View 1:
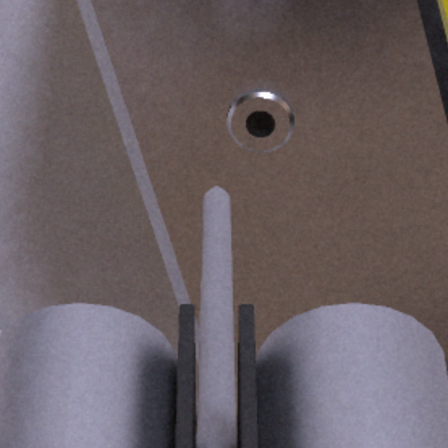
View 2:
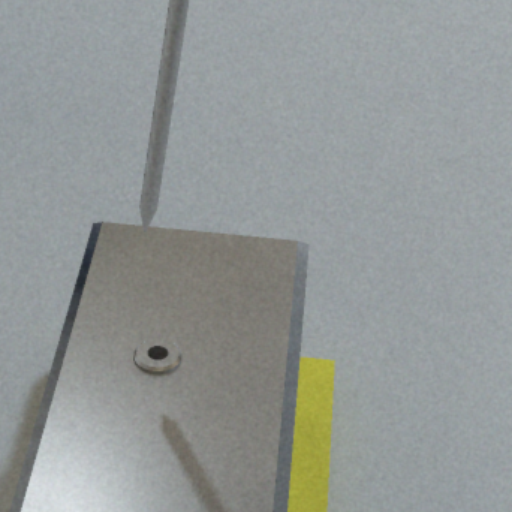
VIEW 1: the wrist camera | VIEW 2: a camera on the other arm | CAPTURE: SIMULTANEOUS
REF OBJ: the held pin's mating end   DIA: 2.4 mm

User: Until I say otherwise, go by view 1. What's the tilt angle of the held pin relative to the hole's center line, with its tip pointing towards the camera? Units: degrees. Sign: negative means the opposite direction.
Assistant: -9
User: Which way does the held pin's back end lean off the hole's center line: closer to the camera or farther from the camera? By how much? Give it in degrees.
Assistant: Closer, 9 degrees
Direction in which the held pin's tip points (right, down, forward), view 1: [0.00, -0.22, 0.97]
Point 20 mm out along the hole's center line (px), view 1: (250, 219)
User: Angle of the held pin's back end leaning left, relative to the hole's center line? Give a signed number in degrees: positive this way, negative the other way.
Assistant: -3
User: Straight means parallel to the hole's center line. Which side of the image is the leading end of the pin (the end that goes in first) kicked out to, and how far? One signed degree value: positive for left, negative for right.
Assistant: 3°
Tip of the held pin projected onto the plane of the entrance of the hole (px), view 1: (230, 102)
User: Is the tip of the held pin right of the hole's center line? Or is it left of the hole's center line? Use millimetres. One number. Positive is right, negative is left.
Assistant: -3.3
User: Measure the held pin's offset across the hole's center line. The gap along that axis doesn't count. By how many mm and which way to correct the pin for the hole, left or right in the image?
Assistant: 3.3 mm right
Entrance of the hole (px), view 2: (157, 352)
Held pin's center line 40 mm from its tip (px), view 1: (216, 395)
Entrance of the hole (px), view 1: (260, 124)
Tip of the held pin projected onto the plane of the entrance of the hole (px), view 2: (144, 337)
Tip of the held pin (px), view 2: (144, 231)
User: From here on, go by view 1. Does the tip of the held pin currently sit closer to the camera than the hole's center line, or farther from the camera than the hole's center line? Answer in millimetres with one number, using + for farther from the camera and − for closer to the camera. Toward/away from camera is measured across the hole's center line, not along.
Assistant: -2.0
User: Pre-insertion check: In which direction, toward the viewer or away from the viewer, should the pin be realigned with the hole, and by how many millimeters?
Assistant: Away from the viewer, 2.0 mm
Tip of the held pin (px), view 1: (216, 187)
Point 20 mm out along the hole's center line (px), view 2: (159, 238)
